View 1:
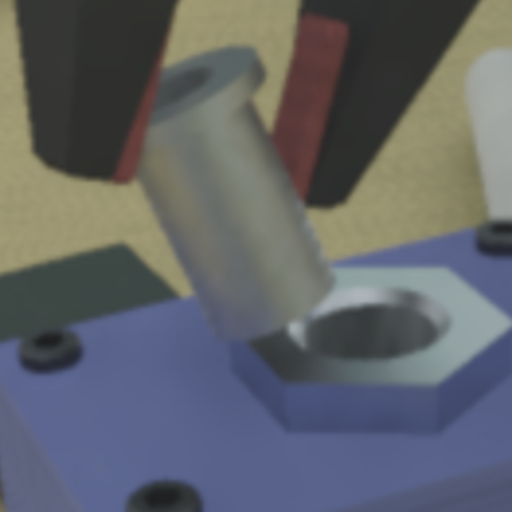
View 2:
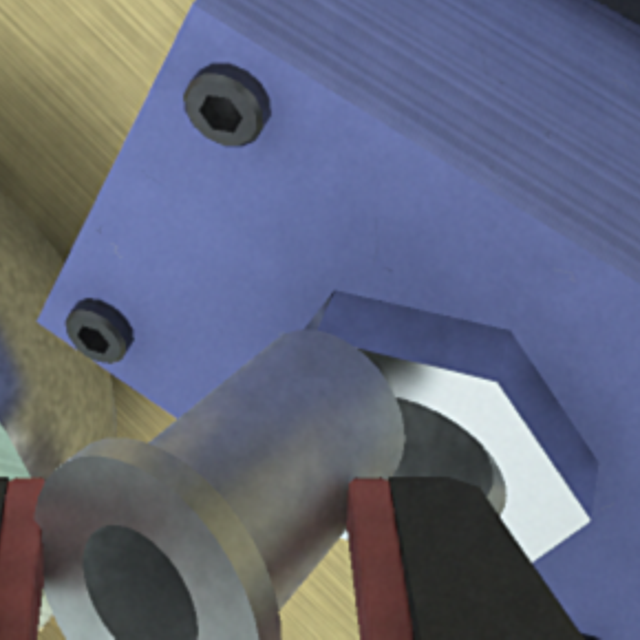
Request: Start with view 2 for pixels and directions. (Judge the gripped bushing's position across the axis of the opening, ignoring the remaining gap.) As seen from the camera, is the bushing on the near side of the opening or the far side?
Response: near
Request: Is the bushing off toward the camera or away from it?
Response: toward
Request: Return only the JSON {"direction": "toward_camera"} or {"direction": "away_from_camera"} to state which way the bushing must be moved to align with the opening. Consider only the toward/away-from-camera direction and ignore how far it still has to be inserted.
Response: {"direction": "away_from_camera"}
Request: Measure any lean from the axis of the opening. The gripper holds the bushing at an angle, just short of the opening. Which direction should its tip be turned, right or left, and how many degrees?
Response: Left, 14 degrees
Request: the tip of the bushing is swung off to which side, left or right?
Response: right
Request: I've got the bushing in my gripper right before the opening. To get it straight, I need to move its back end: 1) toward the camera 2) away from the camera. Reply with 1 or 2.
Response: 2
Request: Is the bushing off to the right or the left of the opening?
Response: It's off to the left.
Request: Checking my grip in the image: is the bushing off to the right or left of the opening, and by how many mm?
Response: Left, 6.5 mm
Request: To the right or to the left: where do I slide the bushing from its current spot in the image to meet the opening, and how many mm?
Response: To the right, 6.5 mm
